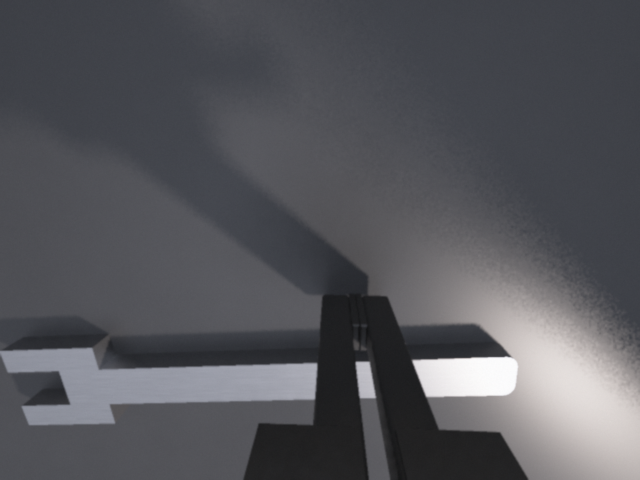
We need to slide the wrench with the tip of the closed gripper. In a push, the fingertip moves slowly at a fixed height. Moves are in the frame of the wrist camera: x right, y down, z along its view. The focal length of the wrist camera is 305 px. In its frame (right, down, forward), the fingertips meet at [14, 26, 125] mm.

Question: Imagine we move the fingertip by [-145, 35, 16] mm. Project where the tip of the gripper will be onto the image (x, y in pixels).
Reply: [35, 372]

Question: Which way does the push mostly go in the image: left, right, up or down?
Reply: left

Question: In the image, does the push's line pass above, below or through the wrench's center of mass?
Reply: Above it

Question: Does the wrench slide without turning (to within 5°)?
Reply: No
